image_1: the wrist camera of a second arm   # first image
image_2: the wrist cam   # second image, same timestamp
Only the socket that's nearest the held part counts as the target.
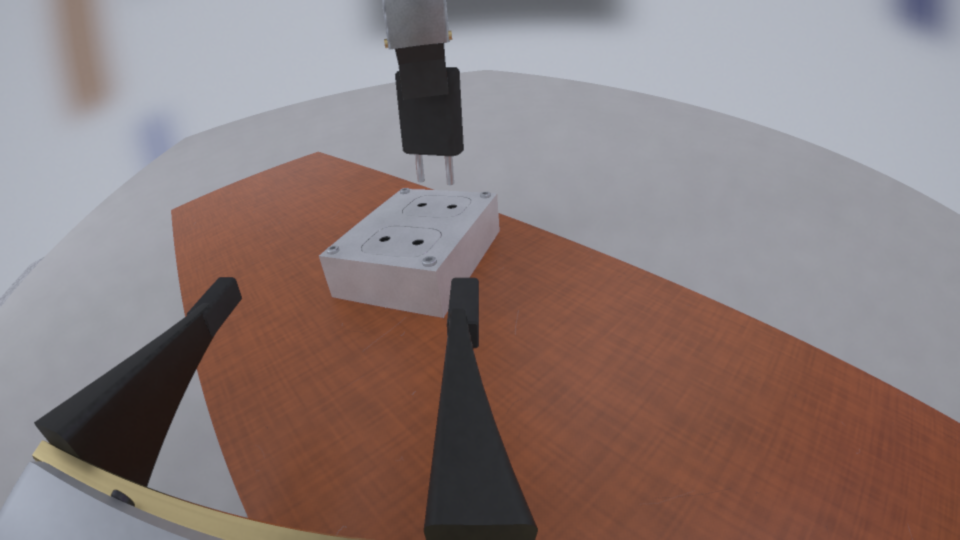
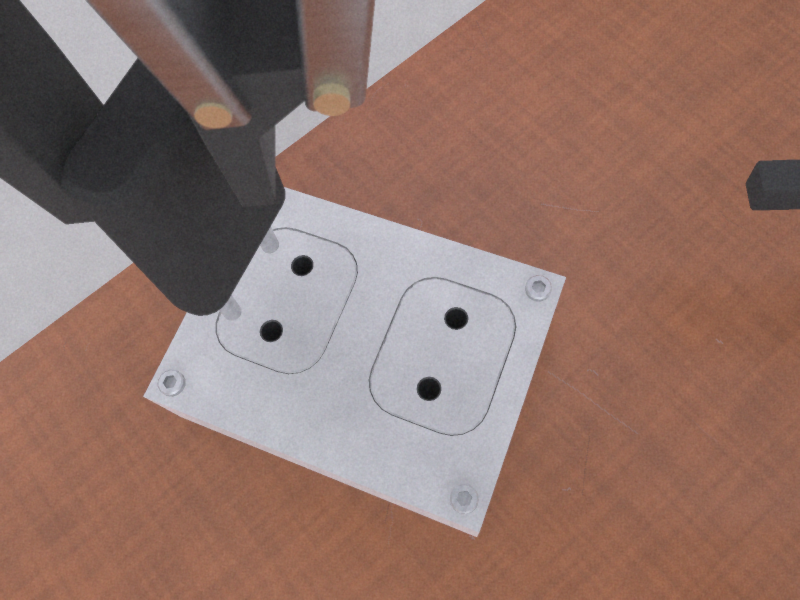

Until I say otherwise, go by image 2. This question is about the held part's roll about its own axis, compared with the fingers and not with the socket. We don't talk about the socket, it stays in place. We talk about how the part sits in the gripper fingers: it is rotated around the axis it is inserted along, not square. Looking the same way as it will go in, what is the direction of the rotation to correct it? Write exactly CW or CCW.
CCW
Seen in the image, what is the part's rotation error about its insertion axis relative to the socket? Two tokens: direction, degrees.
clockwise 2
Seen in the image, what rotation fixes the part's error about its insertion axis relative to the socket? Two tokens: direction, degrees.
anticlockwise 2
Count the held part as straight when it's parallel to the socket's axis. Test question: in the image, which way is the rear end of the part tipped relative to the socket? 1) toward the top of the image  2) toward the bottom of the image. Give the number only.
1
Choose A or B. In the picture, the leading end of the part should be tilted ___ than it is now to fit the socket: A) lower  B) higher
B
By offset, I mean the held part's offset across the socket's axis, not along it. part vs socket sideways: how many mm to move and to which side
5.8 mm, right
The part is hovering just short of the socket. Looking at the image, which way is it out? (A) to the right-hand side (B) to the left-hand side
B
